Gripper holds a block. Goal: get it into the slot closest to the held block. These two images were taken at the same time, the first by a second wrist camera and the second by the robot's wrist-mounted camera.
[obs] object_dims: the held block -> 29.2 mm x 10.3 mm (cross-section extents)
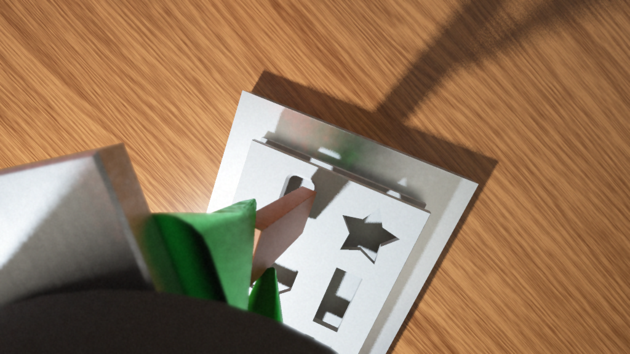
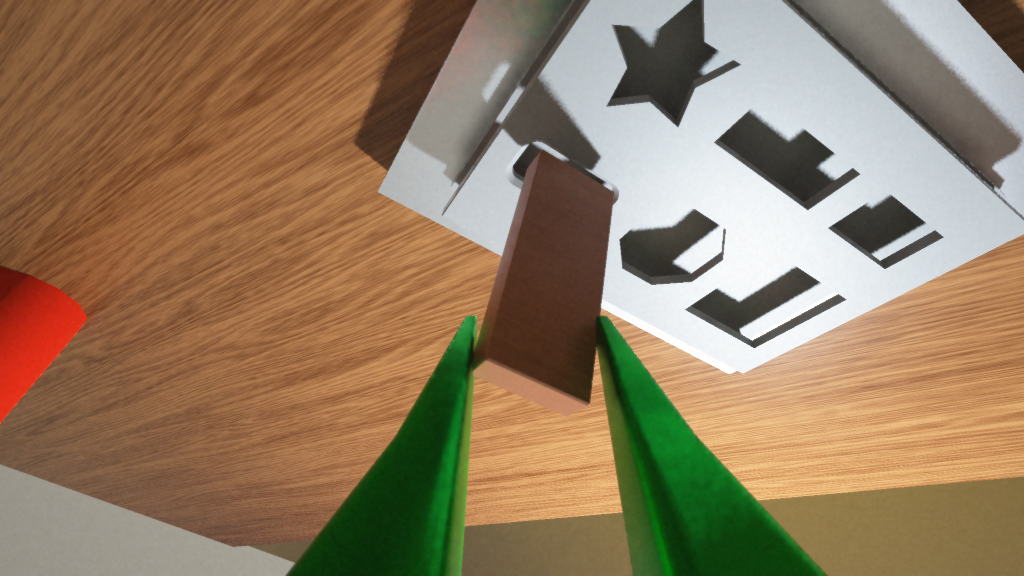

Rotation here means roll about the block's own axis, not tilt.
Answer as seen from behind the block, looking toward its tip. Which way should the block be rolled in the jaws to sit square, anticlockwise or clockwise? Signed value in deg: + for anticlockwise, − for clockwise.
28.5
